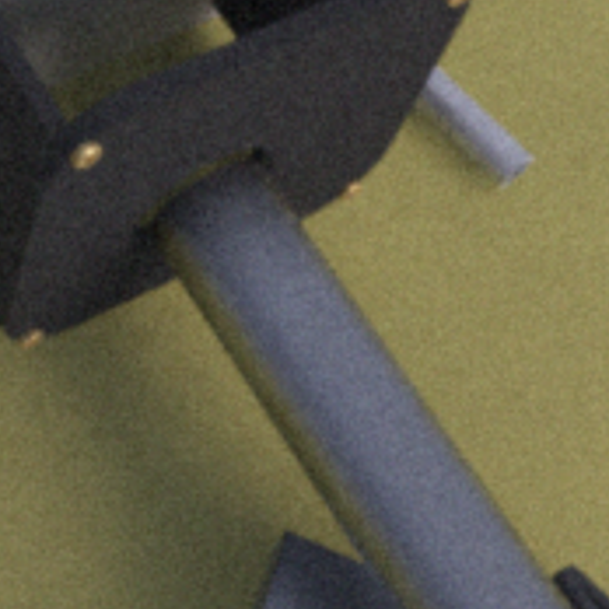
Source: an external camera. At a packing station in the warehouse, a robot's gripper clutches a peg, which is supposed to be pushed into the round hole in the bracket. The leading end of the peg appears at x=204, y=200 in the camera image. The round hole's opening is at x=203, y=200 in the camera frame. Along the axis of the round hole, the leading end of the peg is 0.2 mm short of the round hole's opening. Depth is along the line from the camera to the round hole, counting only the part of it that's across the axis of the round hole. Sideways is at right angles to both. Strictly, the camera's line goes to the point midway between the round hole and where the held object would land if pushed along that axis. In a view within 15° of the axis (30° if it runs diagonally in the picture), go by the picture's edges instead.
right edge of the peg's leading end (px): x=259, y=164
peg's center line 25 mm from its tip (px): x=296, y=335
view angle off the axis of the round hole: 71°
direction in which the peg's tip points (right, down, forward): [-0.46, -0.75, 0.47]
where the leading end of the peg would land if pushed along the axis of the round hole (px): x=203, y=199
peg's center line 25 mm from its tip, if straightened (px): x=295, y=335
